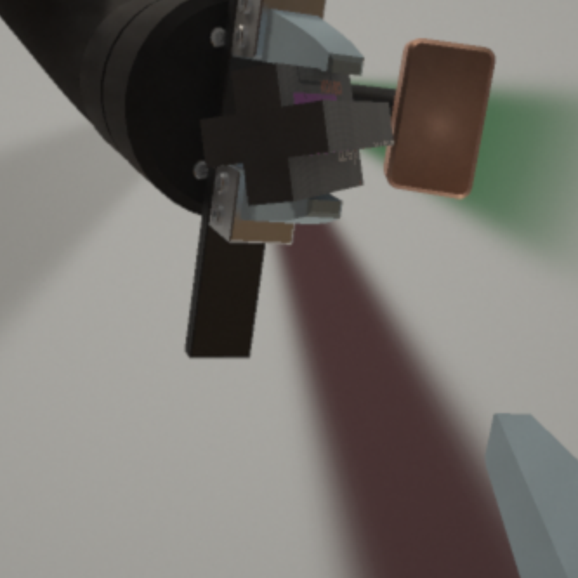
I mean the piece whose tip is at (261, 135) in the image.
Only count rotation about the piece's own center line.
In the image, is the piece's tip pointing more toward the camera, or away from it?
toward

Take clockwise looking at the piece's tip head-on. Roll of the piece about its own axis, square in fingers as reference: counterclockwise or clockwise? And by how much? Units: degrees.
17° counterclockwise

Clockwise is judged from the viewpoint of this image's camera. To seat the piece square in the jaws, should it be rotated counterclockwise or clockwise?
clockwise

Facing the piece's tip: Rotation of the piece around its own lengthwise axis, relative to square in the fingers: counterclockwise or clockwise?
counterclockwise

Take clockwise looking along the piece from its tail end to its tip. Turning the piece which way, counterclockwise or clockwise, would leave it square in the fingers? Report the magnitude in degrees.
17° counterclockwise
